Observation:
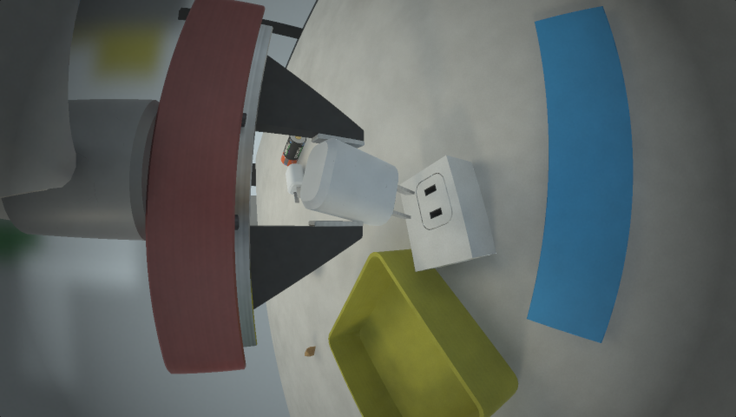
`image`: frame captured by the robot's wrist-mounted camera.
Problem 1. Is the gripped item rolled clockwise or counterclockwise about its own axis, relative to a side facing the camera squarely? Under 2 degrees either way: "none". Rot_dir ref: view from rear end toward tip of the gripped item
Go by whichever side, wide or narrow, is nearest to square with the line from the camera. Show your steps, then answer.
Across its tip, its midline runs from (406, 218) to (410, 192)
Square to the camera, that would run from (404, 218) to (413, 192)
So it's rolled about 16° counterclockwise
So: Counterclockwise

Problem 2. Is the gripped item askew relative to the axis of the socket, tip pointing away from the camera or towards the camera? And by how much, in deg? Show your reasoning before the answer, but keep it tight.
If it were straight, the gripped item would be seen about 48° from end-on
It's seen about 44° from end-on
Its rear end leans 48 - 44 = 4° towards the camera, so its tip points away from the camera
So: 4 degrees away

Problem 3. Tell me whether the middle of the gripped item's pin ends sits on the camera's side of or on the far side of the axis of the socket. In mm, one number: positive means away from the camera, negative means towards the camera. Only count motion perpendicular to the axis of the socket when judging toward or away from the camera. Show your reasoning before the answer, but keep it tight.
Tip at (408, 205), socket at (433, 201)
Gap along the axis ≈ 8.8 mm
Pushed straight in, it lands at (420, 206)
Its miss has a component of 11.9 px away from the camera
Scale that way ≈ 1.35 px/mm
Offset = 11.9 / 1.35 = 8.8 mm
So: +8.8

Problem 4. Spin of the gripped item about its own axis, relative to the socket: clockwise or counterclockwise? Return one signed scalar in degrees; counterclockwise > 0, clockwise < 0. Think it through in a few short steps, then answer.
Across its tip, its midline runs from (406, 218) to (410, 192)
Matched to the socket, that would run from (409, 218) to (407, 193)
So it's rolled about 18° clockwise
So: -18

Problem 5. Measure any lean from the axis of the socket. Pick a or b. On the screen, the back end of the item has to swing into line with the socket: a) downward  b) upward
a

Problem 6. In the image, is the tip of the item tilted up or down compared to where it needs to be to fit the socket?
down
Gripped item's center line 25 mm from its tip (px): (372, 192)
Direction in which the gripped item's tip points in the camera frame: [0.76, 0.23, 0.61]
